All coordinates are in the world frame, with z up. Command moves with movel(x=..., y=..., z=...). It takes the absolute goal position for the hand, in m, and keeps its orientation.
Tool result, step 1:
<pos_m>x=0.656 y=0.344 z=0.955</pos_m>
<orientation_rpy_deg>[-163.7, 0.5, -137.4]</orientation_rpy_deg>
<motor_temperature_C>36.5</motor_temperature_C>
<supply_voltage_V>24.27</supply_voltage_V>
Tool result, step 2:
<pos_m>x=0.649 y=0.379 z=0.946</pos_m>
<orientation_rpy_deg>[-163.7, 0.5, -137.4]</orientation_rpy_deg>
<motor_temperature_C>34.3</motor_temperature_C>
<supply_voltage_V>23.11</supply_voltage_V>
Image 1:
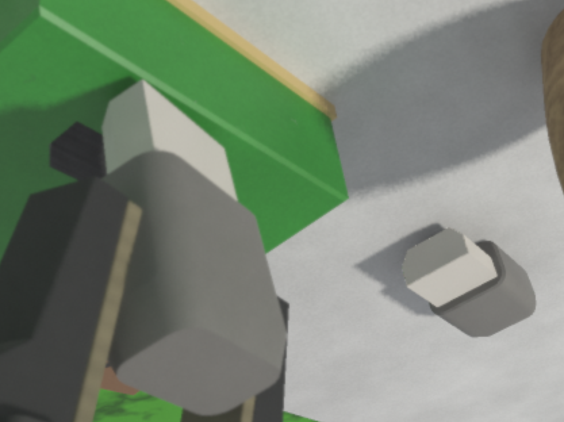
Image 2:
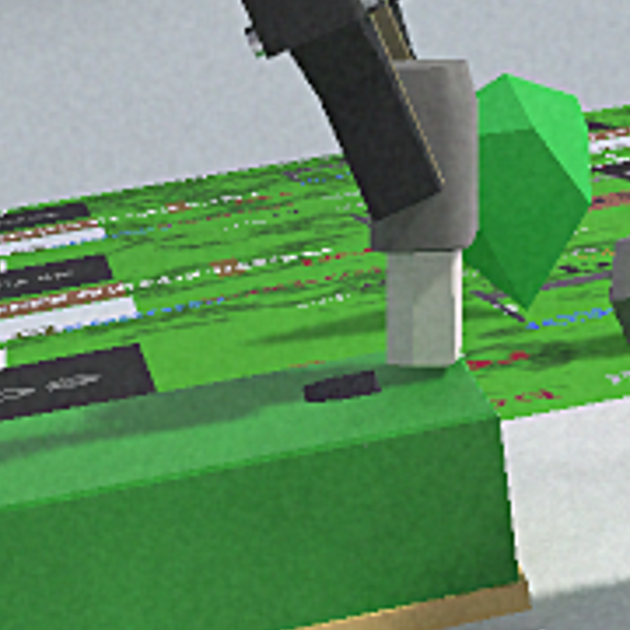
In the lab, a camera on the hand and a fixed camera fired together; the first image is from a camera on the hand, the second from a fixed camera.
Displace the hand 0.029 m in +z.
movel(x=0.649, y=0.379, z=0.975)
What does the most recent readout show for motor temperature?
34.3 C
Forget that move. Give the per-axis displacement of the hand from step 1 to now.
x=-0.007 y=0.035 z=-0.009
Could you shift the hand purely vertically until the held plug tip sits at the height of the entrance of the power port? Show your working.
Now at x=0.649 y=0.379 z=0.946
Move by x=0.000 y=0.000 z=-0.002
x: 0.649 + 0.000 = 0.649
y: 0.379 + 0.000 = 0.379
z: 0.946 - 0.002 = 0.944
Final answer: movel(x=0.649, y=0.379, z=0.944)
